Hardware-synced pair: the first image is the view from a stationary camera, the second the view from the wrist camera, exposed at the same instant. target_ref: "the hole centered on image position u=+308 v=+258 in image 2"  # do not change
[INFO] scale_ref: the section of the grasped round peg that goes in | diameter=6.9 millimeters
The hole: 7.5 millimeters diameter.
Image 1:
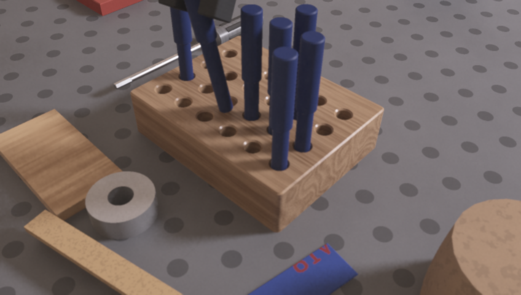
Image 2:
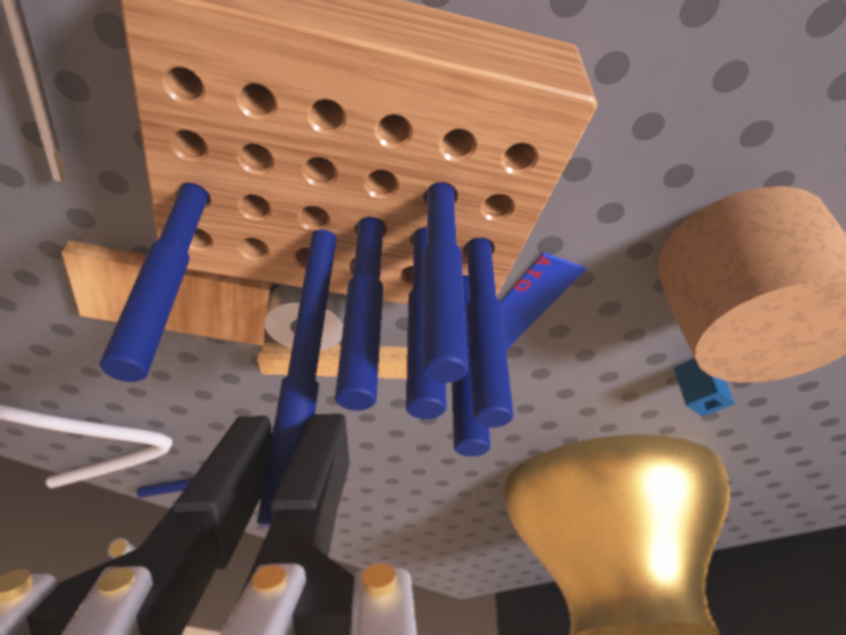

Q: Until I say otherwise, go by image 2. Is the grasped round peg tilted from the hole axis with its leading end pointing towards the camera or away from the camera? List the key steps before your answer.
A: Leading end at [324, 237]
50 mm back along its center line: [295, 414]
If it were straight, that would be at [298, 395]
The difference has a component of 23.5 px away from the camera
At about 2.24 px/mm, that's 23.5 / 2.24 = 10.5 mm
Its rear end leans asin(10.5 / 50) = 12° that way, so its leading end points towards the camera
Answer: Towards
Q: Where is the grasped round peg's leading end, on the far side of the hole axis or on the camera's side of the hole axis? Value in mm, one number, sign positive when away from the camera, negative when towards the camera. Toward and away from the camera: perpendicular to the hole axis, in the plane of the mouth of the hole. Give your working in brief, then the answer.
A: Image 2: leading end at [324, 237], hole at [308, 258]
Image 1: leading end at [225, 107], hole at [205, 115]
Let g be the gap along the axis, d the offset away from image 2's camera, and s the offset to the right in image 2
s ≈ 3.2 mm
In image 2 it looks -6.6 mm out along the axis: 0.72 g + 0.69 d - 0.01 s = -6.6
In image 1 it looks 3.1 mm out along the axis: 0.78 g - 0.38 d - 0.49 s = 3.1
Solving: g = 0.9 mm, d = -10.5 mm
Answer: -10.5
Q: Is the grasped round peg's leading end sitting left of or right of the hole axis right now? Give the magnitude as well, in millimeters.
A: Right, 3.2 mm
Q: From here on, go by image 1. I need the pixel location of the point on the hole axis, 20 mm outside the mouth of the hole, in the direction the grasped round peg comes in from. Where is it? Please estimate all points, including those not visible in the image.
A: [202, 80]
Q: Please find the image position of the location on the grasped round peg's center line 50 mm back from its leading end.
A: [202, 20]
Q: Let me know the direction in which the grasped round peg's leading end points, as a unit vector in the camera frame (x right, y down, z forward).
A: [0.13, 0.62, 0.78]
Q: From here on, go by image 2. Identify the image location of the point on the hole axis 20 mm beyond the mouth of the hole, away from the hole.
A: [298, 312]
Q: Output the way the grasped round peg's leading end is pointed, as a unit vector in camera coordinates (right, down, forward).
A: [0.06, -0.89, 0.46]
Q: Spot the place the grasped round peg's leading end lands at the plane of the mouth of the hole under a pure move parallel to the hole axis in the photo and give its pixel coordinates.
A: [324, 234]
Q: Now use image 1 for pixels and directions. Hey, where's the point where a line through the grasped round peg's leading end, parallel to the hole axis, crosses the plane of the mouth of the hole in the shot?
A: [225, 109]
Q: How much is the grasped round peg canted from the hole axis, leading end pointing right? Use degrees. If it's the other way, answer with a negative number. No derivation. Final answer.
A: +9
